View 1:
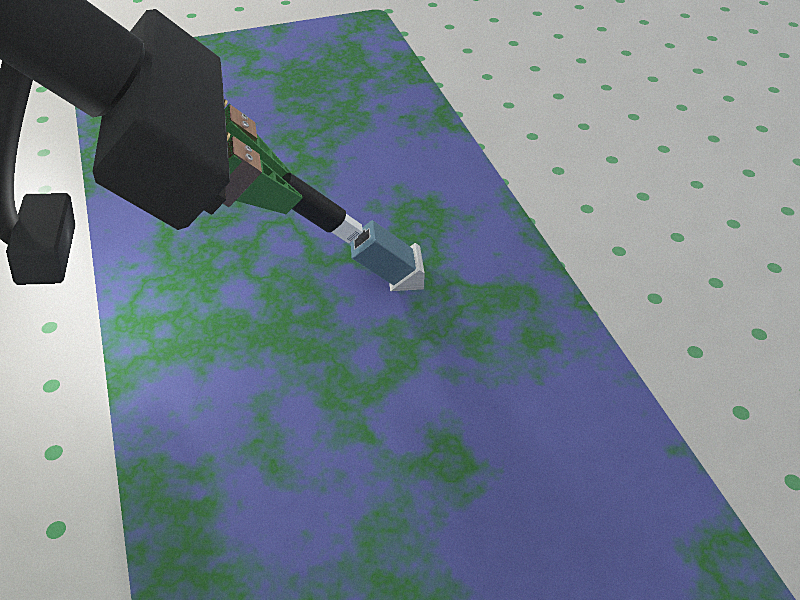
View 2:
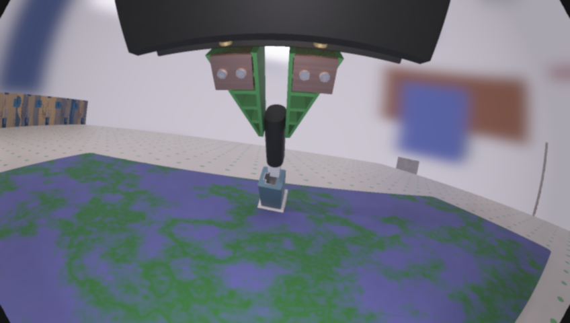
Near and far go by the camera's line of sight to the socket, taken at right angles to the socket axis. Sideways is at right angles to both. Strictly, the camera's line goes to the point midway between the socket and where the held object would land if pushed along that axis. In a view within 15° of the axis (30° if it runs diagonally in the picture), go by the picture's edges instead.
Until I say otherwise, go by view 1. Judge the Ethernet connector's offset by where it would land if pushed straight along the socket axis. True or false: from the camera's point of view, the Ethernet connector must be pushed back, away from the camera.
True
